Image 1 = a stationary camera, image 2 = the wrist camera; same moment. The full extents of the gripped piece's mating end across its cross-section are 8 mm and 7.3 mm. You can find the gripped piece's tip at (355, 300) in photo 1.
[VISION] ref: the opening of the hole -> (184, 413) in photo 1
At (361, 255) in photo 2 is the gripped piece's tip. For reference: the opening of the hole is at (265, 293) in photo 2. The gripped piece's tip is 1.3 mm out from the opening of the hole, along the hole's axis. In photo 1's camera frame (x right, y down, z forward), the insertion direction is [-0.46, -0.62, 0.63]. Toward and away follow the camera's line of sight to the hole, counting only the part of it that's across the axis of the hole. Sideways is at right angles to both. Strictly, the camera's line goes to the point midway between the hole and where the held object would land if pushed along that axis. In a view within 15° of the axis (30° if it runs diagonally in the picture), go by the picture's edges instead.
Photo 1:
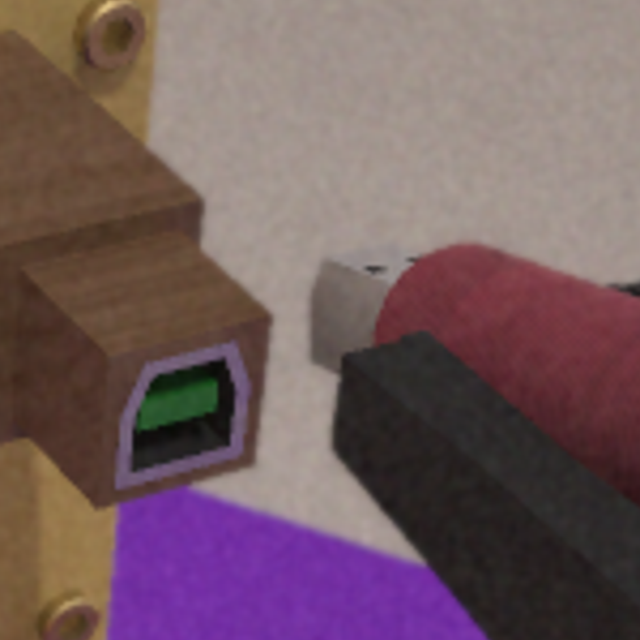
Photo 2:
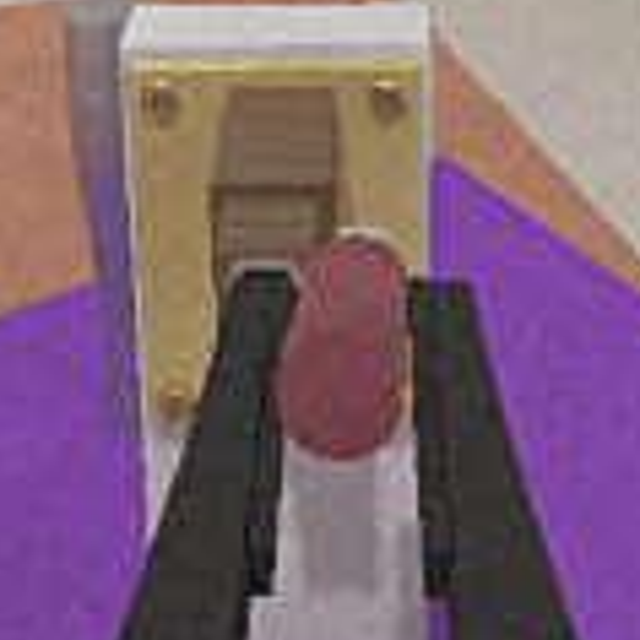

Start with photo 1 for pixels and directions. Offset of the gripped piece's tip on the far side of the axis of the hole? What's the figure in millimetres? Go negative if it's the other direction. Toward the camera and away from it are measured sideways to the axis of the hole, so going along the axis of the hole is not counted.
4.0
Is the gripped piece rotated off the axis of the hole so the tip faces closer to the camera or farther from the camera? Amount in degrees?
Farther, 14°
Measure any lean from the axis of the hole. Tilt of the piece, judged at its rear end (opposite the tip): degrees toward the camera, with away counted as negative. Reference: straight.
14°
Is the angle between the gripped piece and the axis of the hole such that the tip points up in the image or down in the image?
Down
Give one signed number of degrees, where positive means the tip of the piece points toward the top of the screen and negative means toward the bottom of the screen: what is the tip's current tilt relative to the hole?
-10
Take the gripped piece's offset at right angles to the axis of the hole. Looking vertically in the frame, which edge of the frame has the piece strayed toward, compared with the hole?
The top edge
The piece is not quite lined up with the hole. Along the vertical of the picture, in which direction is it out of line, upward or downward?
Upward
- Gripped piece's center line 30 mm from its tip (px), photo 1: (606, 401)
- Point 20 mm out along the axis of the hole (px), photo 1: (337, 564)
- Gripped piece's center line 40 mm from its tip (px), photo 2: (342, 379)
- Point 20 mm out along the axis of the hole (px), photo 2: (254, 398)
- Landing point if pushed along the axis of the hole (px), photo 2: (361, 249)
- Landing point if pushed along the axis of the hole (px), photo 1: (346, 292)
